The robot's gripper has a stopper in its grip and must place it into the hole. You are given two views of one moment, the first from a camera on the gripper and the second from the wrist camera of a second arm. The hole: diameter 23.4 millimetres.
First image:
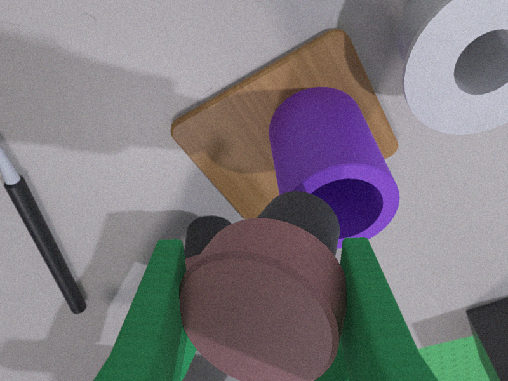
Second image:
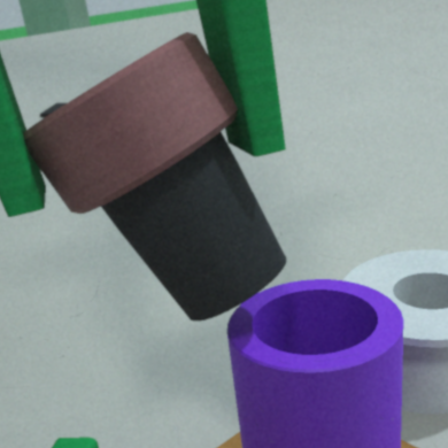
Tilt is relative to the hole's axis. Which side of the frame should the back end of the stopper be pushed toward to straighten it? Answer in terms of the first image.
Right

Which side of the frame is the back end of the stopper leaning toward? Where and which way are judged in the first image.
Left

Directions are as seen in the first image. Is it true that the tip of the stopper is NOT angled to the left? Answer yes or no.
yes

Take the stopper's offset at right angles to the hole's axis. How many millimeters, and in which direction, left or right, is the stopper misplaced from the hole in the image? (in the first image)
12 mm, left

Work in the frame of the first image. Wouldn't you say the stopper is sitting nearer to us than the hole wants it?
Yes

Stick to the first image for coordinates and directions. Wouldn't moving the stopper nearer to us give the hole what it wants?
No

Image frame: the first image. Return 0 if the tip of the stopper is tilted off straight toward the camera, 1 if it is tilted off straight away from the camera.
1

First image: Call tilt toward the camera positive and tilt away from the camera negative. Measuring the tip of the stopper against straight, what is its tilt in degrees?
-21°
